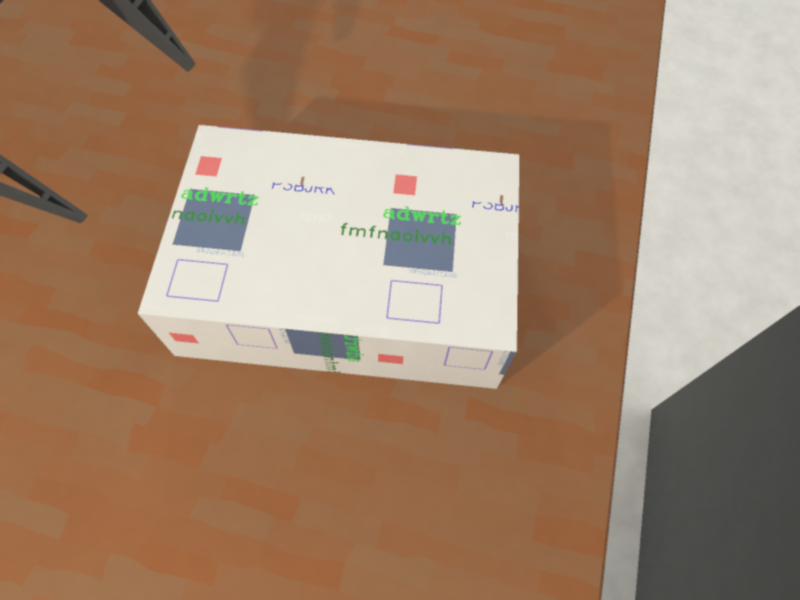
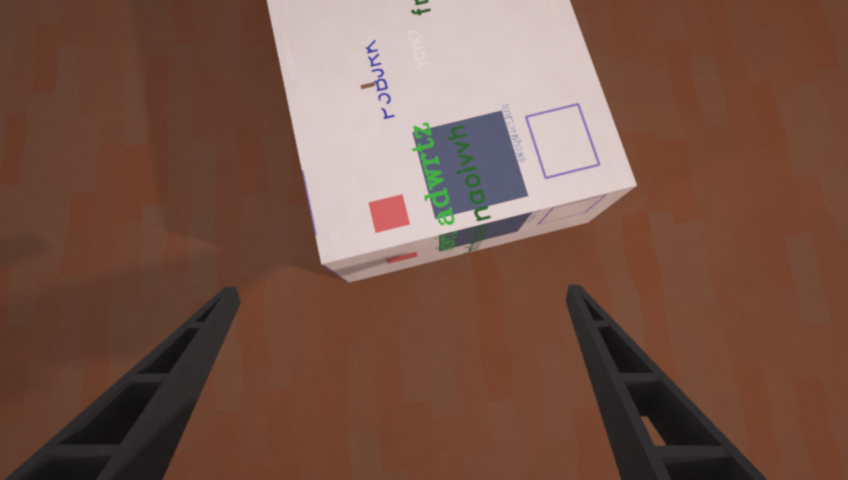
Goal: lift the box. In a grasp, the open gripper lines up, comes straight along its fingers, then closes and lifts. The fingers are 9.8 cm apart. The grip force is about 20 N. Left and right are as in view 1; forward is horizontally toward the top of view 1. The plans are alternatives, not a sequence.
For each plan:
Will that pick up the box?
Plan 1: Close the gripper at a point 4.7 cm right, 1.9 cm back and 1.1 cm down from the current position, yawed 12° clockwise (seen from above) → No
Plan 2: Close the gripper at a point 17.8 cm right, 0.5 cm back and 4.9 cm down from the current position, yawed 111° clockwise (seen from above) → No
